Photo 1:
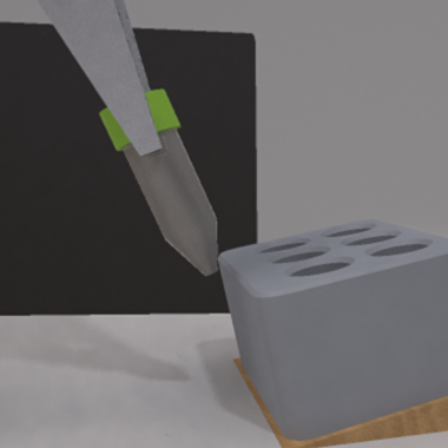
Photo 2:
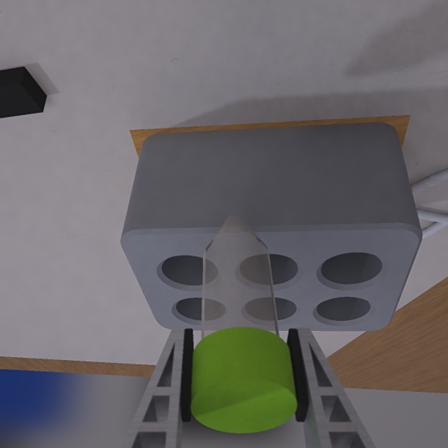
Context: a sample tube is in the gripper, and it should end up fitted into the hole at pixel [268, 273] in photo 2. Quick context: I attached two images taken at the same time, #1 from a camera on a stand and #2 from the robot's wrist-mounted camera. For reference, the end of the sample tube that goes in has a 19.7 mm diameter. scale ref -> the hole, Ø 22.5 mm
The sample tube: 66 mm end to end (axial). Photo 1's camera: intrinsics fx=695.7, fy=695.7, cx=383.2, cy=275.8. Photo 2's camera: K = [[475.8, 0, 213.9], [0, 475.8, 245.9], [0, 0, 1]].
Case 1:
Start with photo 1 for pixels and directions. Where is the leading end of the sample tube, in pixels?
[211, 273]
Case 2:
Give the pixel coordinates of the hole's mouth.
[298, 254]
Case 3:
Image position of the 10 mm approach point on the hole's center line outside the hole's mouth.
[294, 230]
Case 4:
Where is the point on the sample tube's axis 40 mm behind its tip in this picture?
[164, 171]
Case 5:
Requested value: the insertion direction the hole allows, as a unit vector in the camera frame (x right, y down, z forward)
[0.17, 0.96, 0.23]
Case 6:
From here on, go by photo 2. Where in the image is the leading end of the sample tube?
[234, 220]
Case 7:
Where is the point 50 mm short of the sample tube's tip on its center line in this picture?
[240, 348]
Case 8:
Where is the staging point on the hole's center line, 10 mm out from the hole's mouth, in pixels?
[268, 295]
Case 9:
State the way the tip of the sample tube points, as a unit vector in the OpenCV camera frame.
[0.00, -0.67, 0.74]
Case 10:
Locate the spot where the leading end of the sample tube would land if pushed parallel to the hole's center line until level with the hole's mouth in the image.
[234, 214]
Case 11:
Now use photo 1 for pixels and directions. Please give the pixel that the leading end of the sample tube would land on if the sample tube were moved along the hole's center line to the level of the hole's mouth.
[213, 279]
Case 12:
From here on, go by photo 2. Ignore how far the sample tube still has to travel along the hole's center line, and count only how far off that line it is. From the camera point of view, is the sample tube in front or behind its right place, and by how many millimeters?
In front, 34.9 mm
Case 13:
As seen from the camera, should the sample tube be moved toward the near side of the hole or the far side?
far
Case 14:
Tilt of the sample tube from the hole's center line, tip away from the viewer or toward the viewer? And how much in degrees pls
away, 11.4°
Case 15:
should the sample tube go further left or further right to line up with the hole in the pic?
further right
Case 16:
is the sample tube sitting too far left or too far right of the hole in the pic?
too far left
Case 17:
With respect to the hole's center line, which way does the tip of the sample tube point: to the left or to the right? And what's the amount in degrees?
left, 4.2°
